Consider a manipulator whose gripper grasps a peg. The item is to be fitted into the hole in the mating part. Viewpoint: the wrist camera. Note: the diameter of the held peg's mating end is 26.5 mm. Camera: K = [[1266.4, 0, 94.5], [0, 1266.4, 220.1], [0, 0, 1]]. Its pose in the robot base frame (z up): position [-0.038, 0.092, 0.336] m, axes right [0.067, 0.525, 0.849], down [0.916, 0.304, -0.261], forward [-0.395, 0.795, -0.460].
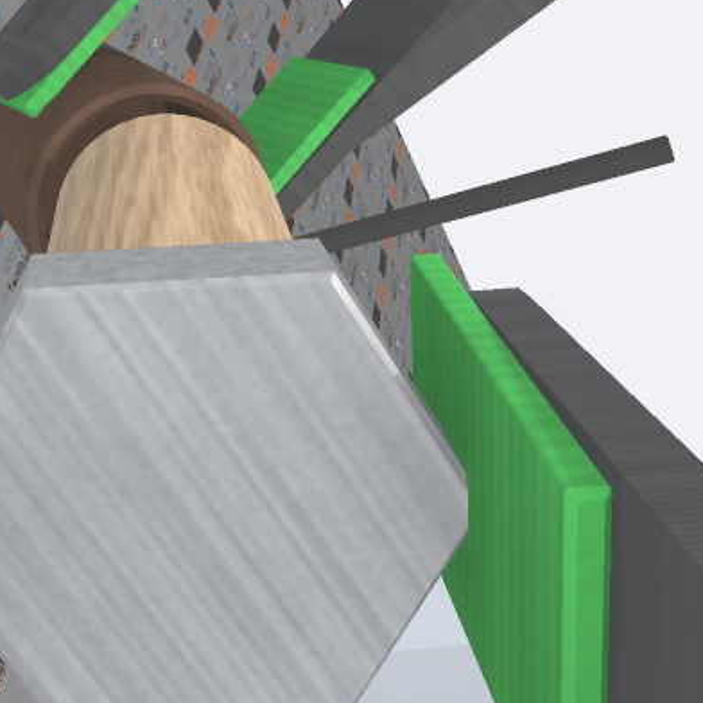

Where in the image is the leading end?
[165, 221]
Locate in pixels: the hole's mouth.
[149, 207]
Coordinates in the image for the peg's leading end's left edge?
[56, 220]
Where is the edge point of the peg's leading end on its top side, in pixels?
[167, 114]
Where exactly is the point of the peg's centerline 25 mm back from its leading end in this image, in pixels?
[171, 292]
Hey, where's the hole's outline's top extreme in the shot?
[151, 101]
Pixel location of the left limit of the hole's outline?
[44, 214]
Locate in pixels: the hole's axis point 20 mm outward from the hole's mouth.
[200, 252]
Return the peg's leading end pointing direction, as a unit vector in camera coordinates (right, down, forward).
[0.03, -0.29, 0.96]
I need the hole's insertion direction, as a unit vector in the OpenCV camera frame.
[-0.24, -0.26, 0.94]
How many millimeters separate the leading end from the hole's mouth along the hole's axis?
7 mm
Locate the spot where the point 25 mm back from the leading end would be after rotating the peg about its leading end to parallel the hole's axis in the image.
[237, 285]
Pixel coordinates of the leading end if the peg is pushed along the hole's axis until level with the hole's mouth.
[150, 207]
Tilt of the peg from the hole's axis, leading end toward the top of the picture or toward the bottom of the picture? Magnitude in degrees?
Up, 1°
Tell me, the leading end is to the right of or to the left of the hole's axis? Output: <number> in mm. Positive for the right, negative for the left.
0
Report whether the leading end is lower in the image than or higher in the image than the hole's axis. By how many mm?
0 mm
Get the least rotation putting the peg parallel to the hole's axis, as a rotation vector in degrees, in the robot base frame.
[-12, -9, 5]
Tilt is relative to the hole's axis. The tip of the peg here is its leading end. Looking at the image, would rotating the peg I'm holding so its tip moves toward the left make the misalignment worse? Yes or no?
No
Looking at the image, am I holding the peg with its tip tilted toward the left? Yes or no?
No
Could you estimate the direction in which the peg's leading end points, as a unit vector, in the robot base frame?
[-0.64, 0.69, -0.34]
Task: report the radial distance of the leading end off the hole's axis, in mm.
0 mm
